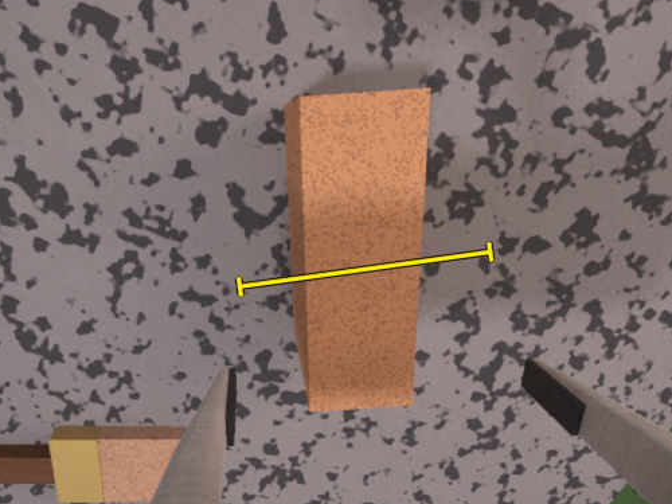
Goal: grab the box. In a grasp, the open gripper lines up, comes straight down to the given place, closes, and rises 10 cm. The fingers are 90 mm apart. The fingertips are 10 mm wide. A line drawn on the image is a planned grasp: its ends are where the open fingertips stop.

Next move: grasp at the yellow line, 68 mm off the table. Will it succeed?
Yes
